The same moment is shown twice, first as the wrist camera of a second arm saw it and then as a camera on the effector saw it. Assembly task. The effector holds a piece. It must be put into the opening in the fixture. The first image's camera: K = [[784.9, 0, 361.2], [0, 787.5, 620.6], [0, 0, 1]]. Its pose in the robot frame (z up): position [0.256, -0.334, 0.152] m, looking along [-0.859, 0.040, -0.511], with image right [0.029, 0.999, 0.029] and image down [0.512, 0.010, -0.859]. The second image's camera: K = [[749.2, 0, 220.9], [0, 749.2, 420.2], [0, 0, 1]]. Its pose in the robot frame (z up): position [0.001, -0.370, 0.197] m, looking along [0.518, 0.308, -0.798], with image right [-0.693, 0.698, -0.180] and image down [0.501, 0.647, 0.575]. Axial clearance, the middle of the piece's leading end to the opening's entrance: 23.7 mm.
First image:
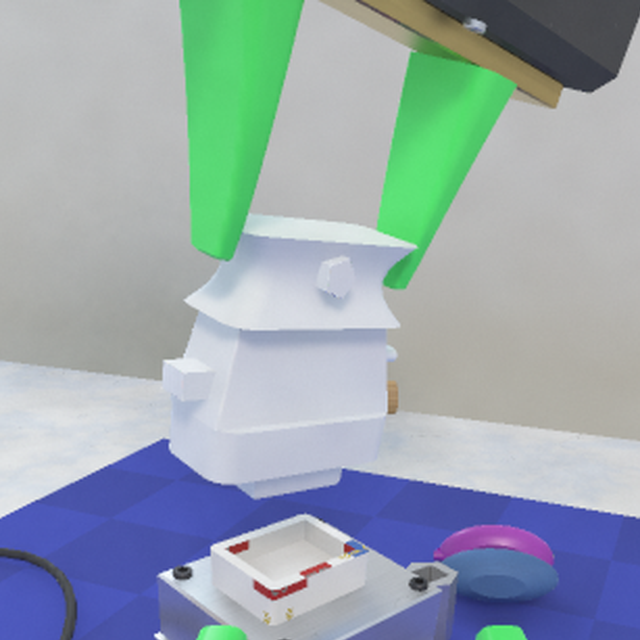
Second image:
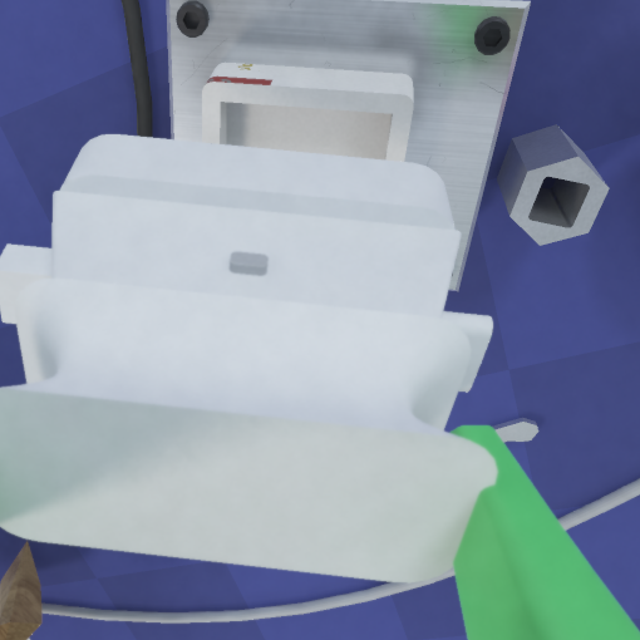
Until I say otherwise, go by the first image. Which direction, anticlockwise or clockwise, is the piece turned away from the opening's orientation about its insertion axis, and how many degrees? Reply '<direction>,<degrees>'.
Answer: clockwise,3.1

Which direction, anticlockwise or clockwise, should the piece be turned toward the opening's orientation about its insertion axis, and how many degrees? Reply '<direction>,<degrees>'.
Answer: anticlockwise,3.1

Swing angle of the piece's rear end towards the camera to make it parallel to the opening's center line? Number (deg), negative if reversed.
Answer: 0.8

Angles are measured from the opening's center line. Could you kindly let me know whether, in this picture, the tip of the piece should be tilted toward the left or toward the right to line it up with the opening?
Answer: The tip should be tilted toward the right.

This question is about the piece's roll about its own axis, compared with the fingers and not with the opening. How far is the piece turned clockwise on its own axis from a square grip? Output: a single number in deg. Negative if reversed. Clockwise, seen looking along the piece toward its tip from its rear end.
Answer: 3.1

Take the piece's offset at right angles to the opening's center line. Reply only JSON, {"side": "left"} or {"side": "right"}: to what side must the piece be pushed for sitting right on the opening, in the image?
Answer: {"side": "right"}

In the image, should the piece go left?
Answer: No

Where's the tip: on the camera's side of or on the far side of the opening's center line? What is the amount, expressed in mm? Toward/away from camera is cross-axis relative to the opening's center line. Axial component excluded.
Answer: camera's side, 1 mm
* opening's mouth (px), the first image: (291, 548)
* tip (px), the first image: (275, 476)
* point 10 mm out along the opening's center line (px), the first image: (292, 519)
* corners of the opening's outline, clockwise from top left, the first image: (224, 548), (305, 519), (355, 549), (274, 582)
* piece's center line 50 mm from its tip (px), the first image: (302, 290)
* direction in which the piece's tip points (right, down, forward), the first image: [-0.19, 0.82, 0.54]
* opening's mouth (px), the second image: (300, 168)
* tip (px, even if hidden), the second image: (258, 206)
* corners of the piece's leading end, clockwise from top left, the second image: (176, 140), (352, 157), (332, 265), (174, 249)
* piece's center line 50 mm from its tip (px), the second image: (232, 408)
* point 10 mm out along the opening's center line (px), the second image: (294, 190)
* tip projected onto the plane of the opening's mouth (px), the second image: (276, 152)
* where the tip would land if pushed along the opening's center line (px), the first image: (272, 549)
